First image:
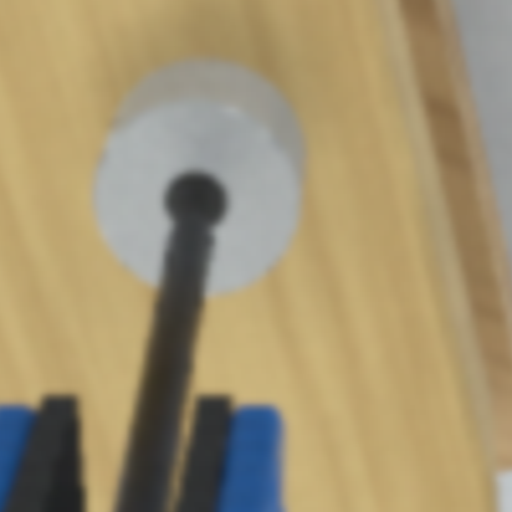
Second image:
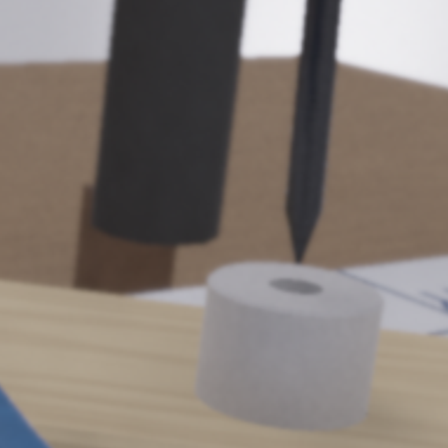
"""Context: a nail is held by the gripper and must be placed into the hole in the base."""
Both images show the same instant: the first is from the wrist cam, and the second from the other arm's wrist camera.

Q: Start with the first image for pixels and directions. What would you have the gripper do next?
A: It's lined up and straight, so guide it straight in.
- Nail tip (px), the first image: (196, 212)
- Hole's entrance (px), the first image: (196, 201)
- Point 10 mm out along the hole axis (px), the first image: (186, 243)
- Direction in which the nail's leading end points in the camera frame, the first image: [-0.01, -0.51, 0.86]
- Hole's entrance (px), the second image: (295, 286)
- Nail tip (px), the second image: (298, 264)
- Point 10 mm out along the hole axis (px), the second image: (308, 192)
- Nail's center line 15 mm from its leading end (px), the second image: (312, 121)
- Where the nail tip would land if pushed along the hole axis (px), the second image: (295, 286)
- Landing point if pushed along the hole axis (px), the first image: (198, 202)
